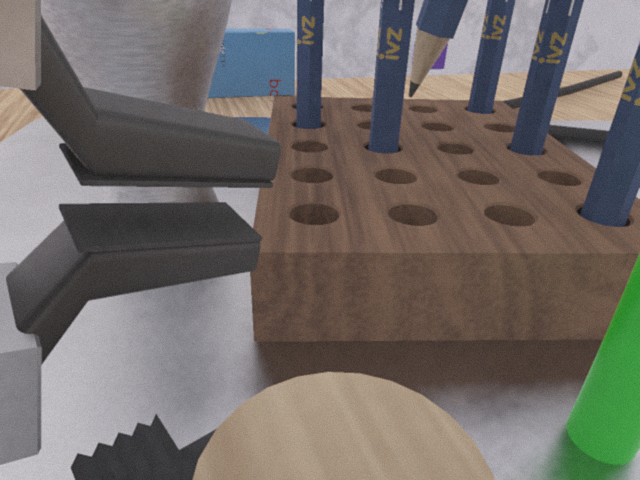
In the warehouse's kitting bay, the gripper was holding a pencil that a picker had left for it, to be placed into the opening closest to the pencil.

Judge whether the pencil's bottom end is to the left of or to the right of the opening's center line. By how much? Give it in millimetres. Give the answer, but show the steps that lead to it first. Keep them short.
Leading end at (410, 96), opening at (395, 174)
Gap along the axis ≈ 22.5 mm
Pushed straight in, it lands at (400, 173)
Its miss has a component of 4.7 px right
Scale that way ≈ 3.38 px/mm
Offset = 4.7 / 3.38 = 1.4 mm
Answer: 1.4 mm right
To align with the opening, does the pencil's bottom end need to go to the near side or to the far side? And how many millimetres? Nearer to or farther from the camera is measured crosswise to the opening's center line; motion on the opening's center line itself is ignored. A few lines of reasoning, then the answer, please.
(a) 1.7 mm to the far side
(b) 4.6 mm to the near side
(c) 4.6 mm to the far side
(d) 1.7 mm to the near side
Leading end at (410, 96), opening at (395, 174)
Gap along the axis ≈ 22.5 mm
Pushed straight in, it lands at (400, 173)
Its miss has a component of 2.1 px to the far side
Scale that way ≈ 1.25 px/mm
Offset = 2.1 / 1.25 = 1.7 mm
Answer: d
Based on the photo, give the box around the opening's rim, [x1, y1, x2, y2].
[374, 167, 417, 183]
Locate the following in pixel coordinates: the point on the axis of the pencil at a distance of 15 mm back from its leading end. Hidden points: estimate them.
(430, 41)
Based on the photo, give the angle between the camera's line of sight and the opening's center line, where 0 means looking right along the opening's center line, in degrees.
68
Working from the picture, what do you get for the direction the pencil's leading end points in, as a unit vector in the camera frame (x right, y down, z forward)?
[-0.24, 0.76, 0.60]
